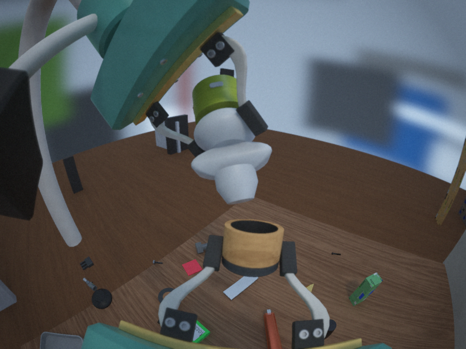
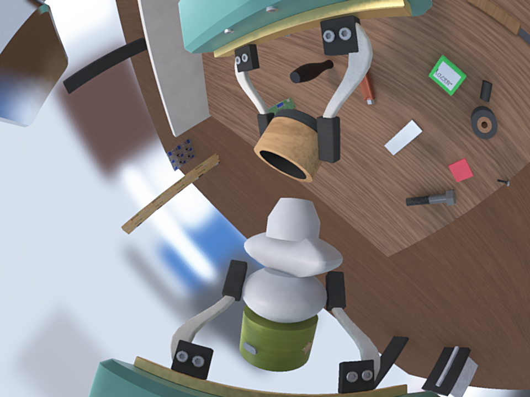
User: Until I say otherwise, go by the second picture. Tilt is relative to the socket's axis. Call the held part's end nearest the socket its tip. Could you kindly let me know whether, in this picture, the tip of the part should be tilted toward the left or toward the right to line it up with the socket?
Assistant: The tip should be tilted toward the right.
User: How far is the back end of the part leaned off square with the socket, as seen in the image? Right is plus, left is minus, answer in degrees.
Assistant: 22.8°
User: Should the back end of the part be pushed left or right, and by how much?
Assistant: Left, 22.8°
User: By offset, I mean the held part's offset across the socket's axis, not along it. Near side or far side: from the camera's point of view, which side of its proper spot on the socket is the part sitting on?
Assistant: Far side
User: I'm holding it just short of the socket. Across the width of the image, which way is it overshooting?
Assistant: To the right.
